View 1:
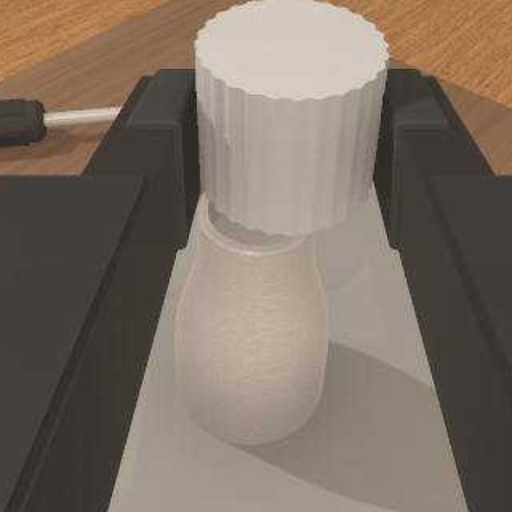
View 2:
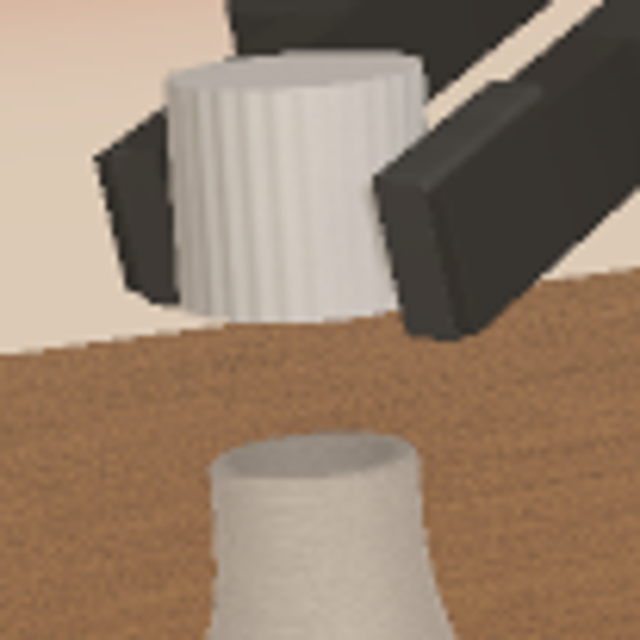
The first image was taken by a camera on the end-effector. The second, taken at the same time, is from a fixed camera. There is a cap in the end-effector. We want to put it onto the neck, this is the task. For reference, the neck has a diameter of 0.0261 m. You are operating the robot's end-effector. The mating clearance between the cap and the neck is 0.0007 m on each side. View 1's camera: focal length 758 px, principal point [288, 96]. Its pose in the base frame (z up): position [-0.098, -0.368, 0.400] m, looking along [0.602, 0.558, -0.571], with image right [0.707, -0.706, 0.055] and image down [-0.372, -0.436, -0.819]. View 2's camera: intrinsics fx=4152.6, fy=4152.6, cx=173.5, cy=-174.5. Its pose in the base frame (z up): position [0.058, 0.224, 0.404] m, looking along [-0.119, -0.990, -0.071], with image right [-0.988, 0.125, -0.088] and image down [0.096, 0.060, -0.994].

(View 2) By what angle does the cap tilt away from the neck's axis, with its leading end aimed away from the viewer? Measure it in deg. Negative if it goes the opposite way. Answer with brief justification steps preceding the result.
If it were straight, the cap would be seen about 79° from end-on
It's seen about 79° from end-on
Its top leans 79 - 79 = 0°
So: 0
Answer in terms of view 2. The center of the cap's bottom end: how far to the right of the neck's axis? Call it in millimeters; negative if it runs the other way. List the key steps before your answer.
Leading end at [309, 297], neck at [312, 455]
Gap along the axis ≈ 18.0 mm
Pushed straight on, it lands at [321, 436]
Its miss has a component of 10.1 px to the right
Scale that way ≈ 7.92 px/mm
Offset = 10.1 / 7.92 = 1.3 mm
So: 1.3
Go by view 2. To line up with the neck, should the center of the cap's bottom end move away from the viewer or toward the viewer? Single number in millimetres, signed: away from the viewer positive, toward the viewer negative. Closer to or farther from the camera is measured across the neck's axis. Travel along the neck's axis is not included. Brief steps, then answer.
View 2: leading end at [309, 297], neck at [312, 455]
View 1: leading end at [285, 173], neck at [257, 208]
Let g be the gap along the axis, d the offset away from view 2's camera, and s the offset to the right in view 2
s ≈ 1.3 mm
In view 2 it looks 19.9 mm out along the axis: 0.97 g + 0.22 d = 19.9
In view 1 it looks 6.9 mm out along the axis: 0.73 g - 0.55 d - 0.41 s = 6.9
Solving: g = 18.1 mm, d = 10.5 mm
So: -10.5
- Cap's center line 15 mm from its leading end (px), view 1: [289, 110]
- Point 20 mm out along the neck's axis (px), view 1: [260, 135]
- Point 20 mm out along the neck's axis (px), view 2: [299, 297]
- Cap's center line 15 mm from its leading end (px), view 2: [301, 180]
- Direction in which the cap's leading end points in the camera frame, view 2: [0.07, 0.99, 0.07]
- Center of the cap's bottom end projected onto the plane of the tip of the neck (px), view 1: [281, 240]
